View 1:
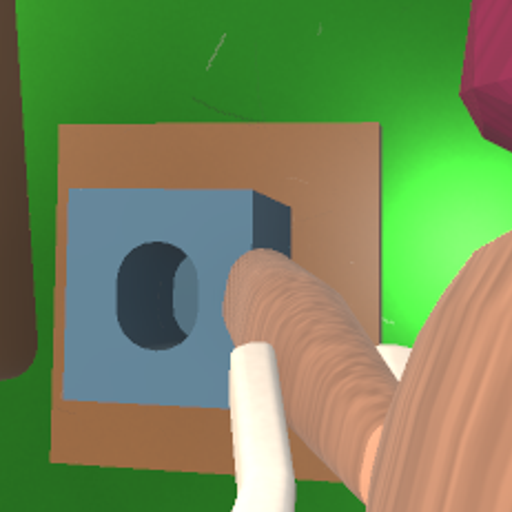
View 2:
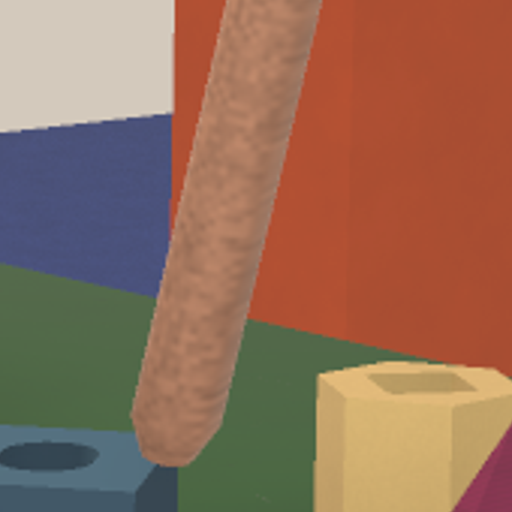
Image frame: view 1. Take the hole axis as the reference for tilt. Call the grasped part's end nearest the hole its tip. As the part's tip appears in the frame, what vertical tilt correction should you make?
Tip tilted down

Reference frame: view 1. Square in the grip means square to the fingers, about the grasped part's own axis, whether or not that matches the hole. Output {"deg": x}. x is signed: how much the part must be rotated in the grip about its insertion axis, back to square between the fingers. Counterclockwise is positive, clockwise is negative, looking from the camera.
{"deg": 12}

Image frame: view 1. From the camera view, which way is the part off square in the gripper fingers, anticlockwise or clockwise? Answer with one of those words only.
clockwise

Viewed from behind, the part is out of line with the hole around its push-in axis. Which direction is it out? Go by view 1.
Clockwise

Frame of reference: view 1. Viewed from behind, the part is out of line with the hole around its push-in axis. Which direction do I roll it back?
Counterclockwise

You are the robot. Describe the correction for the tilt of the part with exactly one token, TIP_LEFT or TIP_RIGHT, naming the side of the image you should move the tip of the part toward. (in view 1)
TIP_RIGHT

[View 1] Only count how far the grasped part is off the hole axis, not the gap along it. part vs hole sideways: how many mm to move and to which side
12.8 mm, left

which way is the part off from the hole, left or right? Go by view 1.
right

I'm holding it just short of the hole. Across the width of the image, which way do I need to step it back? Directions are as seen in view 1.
To the left.
